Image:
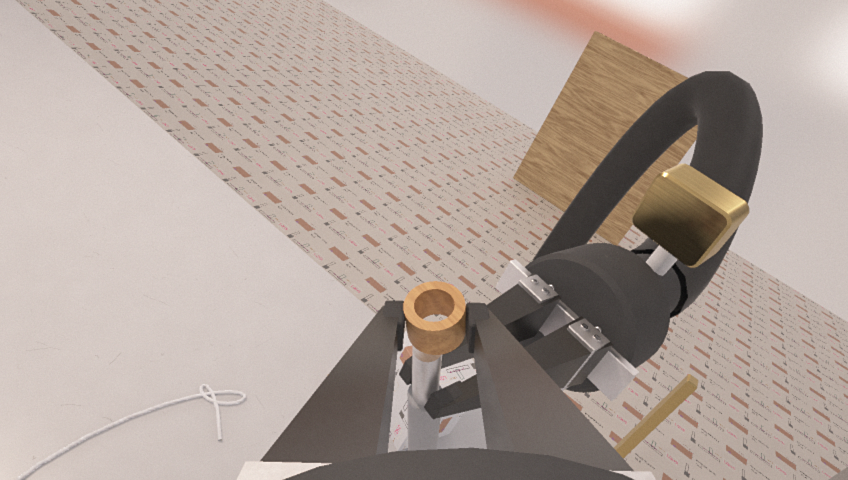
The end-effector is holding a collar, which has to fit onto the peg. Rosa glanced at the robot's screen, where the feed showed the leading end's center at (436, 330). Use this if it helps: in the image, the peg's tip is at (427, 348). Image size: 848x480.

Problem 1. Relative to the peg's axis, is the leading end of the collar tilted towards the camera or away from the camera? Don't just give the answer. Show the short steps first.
Leading end at (436, 330)
10 mm back along its center line: (434, 312)
If it were straight, that would be at (437, 313)
The difference has a component of 1.7 px away from the camera
At about 2.63 px/mm, that's 1.7 / 2.63 = 0.6 mm
Its tail end leans asin(0.6 / 10) = 3° that way, so its leading end points towards the camera
So: Towards

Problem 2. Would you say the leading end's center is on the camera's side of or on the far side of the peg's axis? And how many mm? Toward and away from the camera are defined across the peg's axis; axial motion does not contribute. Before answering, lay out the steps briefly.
Leading end at (436, 330), peg at (427, 348)
Gap along the axis ≈ 16.6 mm
Pushed straight on, it lands at (434, 353)
Its miss has a component of 5.1 px towards the camera
Scale that way ≈ 2.47 px/mm
Offset = 5.1 / 2.47 = 2.1 mm
So: Camera's side, 2.1 mm

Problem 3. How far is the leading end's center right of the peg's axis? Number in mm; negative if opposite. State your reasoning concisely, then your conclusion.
Leading end at (436, 330), peg at (427, 348)
Gap along the axis ≈ 16.6 mm
Pushed straight on, it lands at (434, 353)
Its miss has a component of 7.3 px right
Scale that way ≈ 2.75 px/mm
Offset = 7.3 / 2.75 = 2.7 mm
So: 2.7

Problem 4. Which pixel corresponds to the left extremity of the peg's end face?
(412, 347)

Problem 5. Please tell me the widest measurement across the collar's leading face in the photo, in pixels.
58 px

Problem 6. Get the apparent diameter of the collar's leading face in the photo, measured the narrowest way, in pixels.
48 px

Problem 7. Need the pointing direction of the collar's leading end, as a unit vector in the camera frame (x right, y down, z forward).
[0.07, 0.71, 0.70]

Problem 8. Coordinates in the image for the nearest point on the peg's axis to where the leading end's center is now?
(428, 324)
